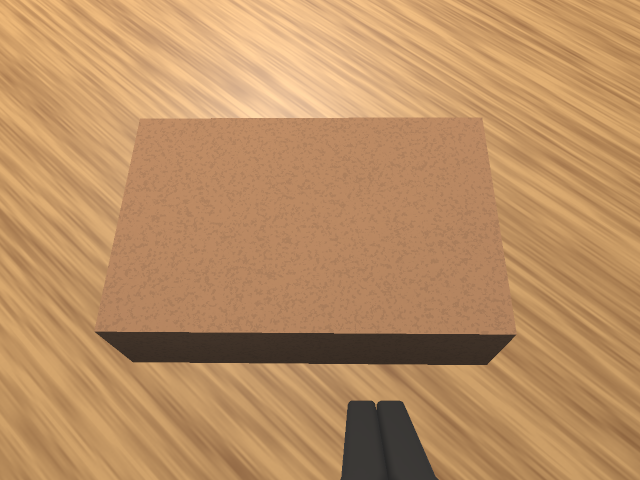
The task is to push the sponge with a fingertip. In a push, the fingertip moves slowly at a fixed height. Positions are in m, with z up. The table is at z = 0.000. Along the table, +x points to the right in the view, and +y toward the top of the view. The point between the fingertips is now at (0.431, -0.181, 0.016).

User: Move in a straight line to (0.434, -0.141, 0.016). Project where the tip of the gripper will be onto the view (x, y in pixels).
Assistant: (378, 281)

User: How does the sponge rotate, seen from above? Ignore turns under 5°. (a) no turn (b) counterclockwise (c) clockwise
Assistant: b
